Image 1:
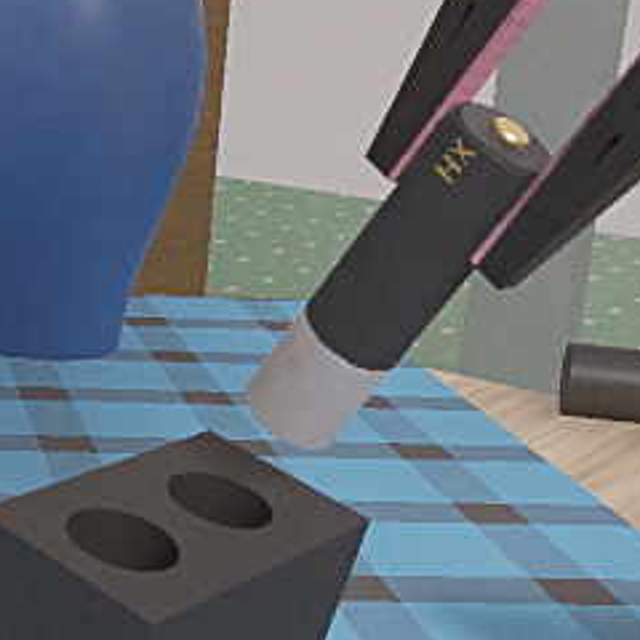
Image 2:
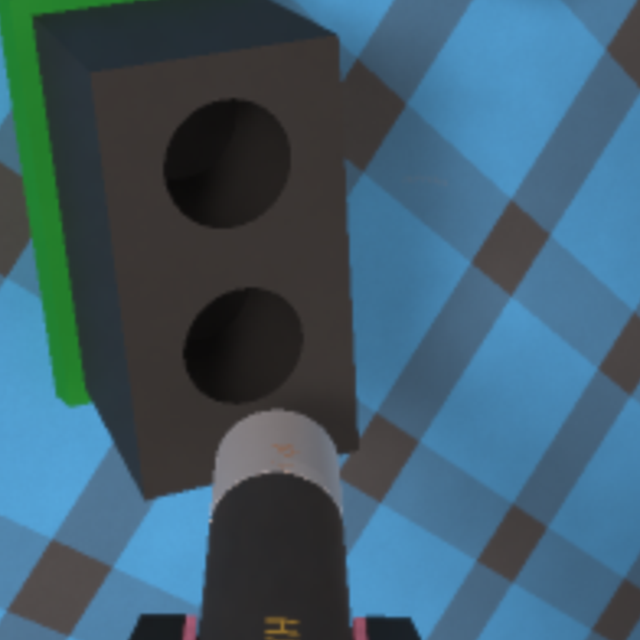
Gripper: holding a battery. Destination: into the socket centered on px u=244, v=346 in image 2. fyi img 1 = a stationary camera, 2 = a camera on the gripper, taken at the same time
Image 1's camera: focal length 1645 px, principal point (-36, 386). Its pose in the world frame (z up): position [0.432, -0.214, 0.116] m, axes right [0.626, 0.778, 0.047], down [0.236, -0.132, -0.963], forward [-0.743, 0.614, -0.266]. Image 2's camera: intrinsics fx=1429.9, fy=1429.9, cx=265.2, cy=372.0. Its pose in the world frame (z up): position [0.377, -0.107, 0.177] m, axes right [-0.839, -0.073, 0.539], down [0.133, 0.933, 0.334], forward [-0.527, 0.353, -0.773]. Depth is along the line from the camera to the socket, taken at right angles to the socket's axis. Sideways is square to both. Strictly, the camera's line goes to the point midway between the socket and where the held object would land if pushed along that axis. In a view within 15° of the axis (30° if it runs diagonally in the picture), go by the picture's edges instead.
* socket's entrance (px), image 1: (220, 499)
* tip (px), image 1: (287, 414)
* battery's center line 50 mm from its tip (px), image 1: (506, 137)
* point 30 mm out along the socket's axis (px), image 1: (286, 303)
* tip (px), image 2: (277, 464)
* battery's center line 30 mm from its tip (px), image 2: (275, 603)
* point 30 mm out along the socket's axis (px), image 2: (335, 458)
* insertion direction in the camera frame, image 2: [-0.32, -0.39, 0.86]
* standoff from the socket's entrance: 11.7 mm
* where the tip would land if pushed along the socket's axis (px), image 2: (245, 422)
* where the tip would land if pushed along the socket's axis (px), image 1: (262, 486)
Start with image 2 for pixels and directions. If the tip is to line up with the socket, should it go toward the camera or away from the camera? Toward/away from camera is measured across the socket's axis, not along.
toward
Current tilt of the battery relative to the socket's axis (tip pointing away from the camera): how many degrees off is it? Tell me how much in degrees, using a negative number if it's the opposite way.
13
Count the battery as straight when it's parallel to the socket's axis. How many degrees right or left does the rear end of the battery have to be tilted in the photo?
15° right.
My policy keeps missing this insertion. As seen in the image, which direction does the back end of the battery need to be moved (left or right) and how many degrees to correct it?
Right, 15 degrees
